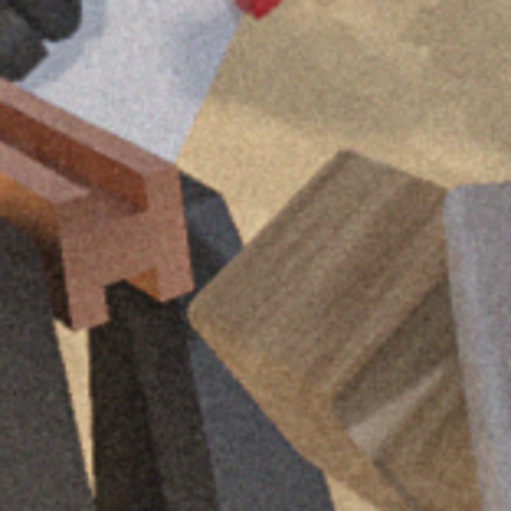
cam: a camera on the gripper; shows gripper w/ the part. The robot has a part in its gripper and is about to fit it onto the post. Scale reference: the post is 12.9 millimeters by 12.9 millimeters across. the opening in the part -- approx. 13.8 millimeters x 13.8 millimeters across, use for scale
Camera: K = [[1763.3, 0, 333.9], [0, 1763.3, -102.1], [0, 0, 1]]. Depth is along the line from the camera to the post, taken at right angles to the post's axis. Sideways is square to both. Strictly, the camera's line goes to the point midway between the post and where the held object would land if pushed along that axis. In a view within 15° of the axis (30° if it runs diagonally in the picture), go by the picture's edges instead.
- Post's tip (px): [126, 247]
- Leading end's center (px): [326, 302]
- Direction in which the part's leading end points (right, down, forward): [-0.53, -0.10, 0.84]
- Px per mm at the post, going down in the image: 10.8
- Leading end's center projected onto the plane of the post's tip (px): [184, 224]
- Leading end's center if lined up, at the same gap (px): [263, 330]
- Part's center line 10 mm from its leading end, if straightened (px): [395, 340]
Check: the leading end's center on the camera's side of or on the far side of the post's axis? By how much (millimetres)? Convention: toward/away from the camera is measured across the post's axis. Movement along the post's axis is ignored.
4.4 mm to the far side
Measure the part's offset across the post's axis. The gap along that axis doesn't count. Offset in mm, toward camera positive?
-4.4 mm
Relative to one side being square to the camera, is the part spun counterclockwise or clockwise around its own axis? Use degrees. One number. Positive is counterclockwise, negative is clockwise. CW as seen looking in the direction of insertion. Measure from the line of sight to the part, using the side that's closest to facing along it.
-19
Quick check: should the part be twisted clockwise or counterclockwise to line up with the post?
clockwise
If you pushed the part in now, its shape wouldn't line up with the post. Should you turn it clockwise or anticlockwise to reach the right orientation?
Turn it clockwise.
